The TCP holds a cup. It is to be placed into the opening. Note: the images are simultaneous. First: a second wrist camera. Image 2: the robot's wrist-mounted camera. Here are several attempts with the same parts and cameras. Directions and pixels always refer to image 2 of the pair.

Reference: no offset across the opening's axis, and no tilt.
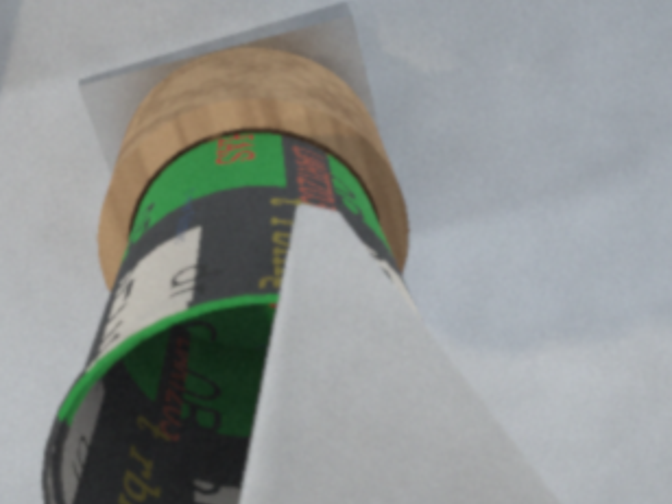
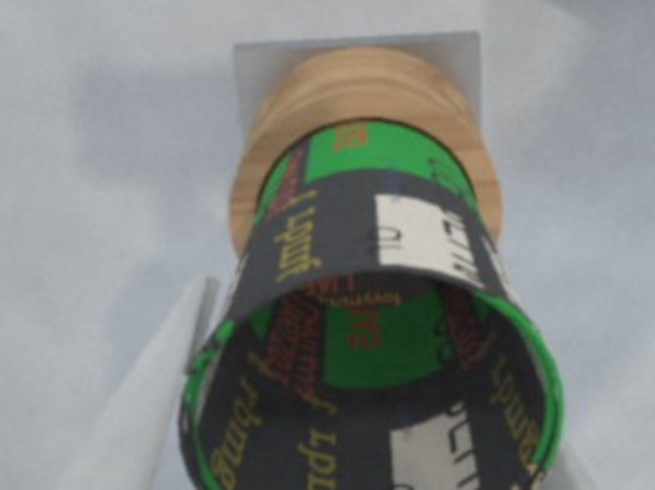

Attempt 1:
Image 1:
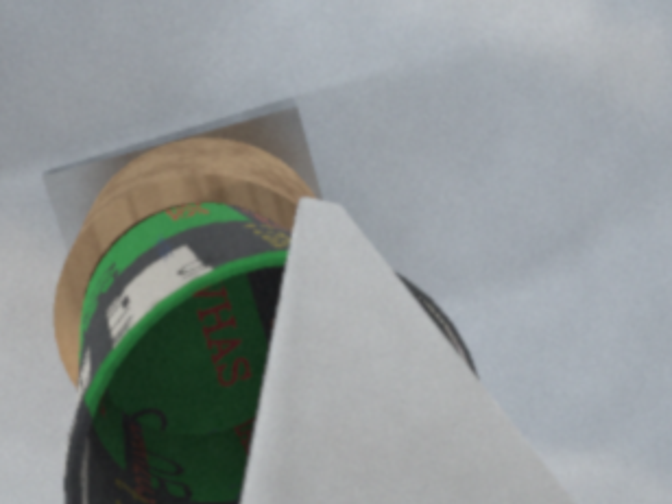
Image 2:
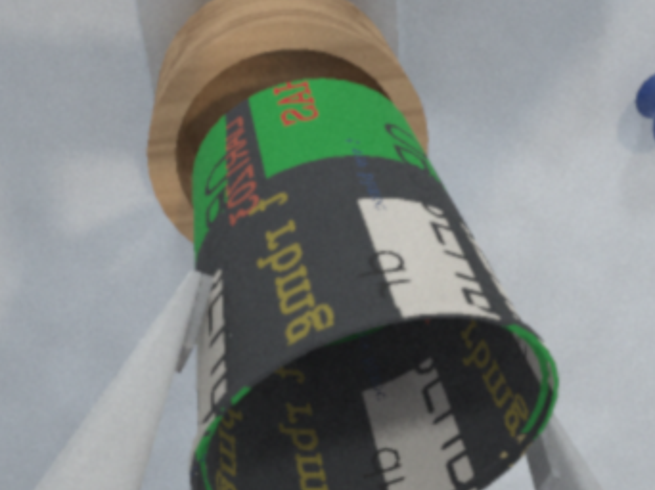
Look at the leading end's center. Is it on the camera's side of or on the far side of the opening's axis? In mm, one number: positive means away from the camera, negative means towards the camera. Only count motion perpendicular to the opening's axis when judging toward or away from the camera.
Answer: 1.0
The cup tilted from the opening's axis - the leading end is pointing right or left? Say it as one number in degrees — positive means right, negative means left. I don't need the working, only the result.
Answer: -2
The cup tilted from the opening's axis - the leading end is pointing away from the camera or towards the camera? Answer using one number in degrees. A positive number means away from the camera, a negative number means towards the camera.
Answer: -13
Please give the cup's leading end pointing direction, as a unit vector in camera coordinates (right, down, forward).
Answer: [-0.30, -0.58, 0.76]
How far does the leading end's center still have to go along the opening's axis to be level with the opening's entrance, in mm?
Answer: 8.6 mm

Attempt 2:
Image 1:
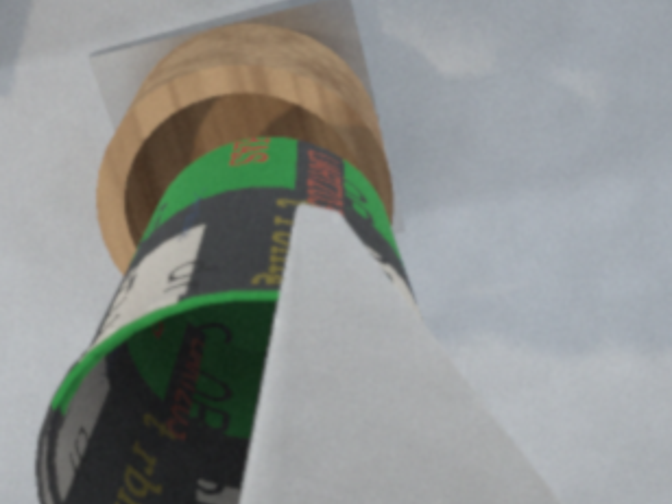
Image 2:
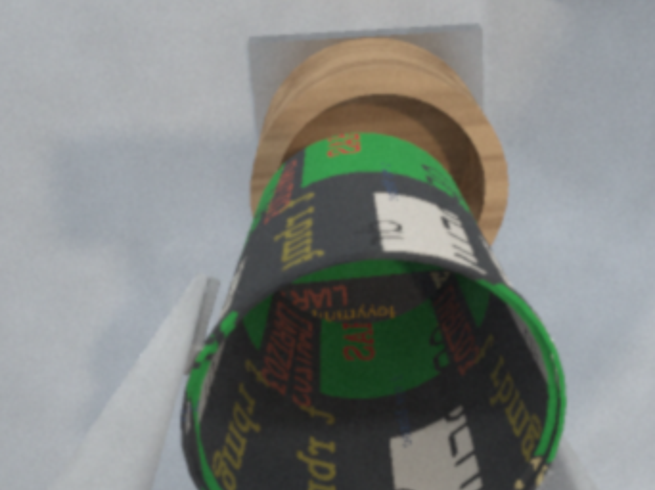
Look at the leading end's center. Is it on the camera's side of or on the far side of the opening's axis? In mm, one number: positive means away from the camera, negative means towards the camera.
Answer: 4.5
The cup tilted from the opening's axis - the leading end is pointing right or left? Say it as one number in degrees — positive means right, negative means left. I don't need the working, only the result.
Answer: 0
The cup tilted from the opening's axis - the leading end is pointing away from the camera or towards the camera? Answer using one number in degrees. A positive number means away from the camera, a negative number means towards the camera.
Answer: 0
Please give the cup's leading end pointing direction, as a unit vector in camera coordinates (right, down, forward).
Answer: [-0.13, -0.31, 0.94]
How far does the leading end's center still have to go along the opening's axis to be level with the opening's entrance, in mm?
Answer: 11.7 mm

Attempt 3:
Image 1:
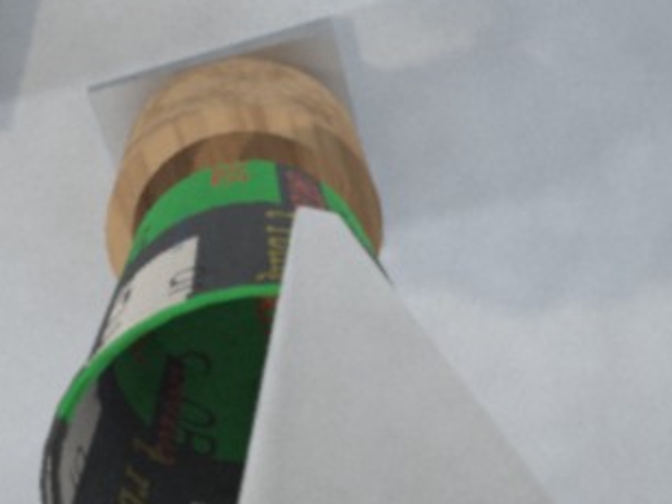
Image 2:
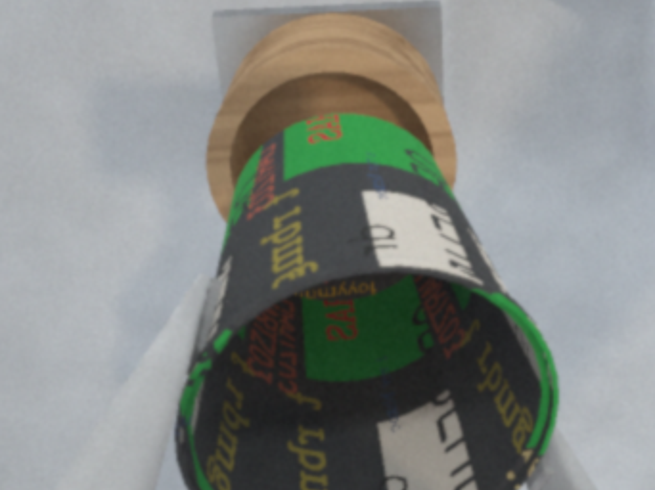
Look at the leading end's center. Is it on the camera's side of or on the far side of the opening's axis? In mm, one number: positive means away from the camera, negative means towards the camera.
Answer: 1.1
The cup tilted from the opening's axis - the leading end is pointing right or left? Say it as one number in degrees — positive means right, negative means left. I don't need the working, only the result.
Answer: -5
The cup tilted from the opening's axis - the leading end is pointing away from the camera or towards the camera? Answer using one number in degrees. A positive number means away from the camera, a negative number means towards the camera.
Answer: -2
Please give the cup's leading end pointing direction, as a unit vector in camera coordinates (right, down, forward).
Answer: [-0.18, -0.40, 0.90]
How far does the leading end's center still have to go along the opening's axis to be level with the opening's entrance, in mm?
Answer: 23.9 mm
